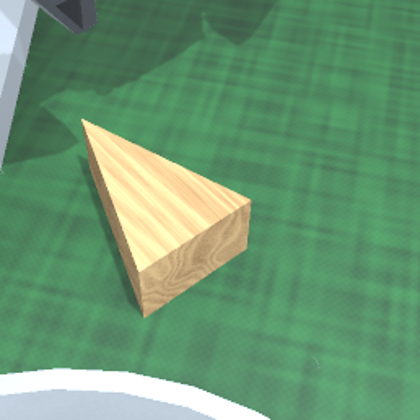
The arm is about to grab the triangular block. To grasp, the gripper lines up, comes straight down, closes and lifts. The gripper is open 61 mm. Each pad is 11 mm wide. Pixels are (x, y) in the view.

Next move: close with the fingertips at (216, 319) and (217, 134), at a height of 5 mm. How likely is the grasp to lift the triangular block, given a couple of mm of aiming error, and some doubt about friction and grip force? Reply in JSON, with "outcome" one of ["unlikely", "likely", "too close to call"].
{"outcome": "too close to call"}
